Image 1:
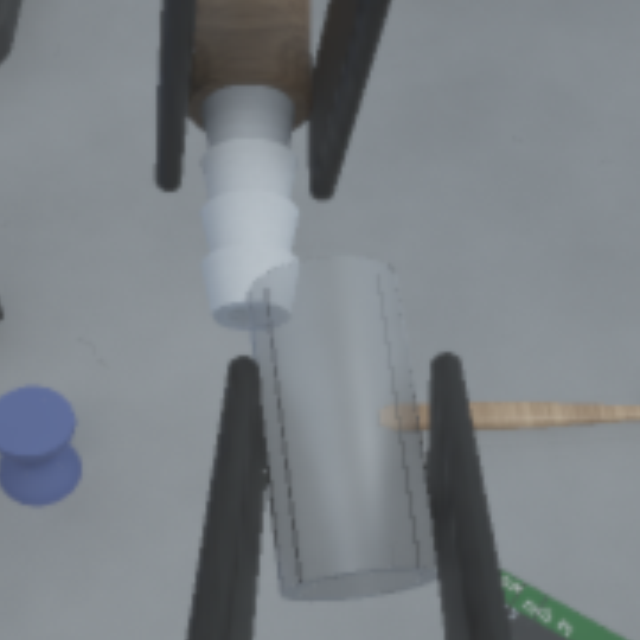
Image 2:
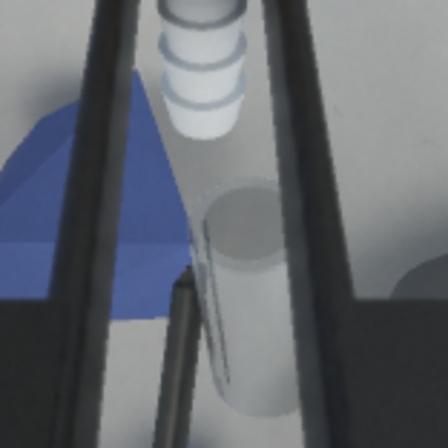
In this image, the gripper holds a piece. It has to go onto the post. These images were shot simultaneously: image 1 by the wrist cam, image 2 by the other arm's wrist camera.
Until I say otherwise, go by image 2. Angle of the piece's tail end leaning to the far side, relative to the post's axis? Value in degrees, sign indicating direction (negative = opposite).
0

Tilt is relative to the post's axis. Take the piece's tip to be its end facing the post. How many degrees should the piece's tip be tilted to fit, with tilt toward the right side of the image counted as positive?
5°

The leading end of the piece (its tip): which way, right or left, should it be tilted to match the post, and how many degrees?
Right, 5°

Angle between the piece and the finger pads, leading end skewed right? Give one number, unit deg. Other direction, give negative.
-6

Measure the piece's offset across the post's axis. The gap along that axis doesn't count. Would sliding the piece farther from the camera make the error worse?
No
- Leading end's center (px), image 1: (322, 287)
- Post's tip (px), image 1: (251, 316)
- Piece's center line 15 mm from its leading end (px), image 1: (341, 432)
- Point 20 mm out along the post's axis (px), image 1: (253, 493)
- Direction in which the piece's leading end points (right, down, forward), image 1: [-0.12, -0.96, 0.27]
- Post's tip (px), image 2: (203, 115)
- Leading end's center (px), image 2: (249, 222)
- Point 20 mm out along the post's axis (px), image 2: (205, 217)
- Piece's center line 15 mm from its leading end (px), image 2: (258, 300)
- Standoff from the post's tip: 3 mm
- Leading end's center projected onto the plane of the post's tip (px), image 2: (249, 205)
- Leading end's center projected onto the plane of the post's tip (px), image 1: (321, 258)

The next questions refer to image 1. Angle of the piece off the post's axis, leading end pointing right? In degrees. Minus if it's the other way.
-5

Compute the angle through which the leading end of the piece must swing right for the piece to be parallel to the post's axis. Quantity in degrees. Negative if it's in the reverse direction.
+5

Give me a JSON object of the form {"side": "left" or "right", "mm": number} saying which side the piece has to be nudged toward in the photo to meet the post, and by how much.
{"side": "left", "mm": 7}

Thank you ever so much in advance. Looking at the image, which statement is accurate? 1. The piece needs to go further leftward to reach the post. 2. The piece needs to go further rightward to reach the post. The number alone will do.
1
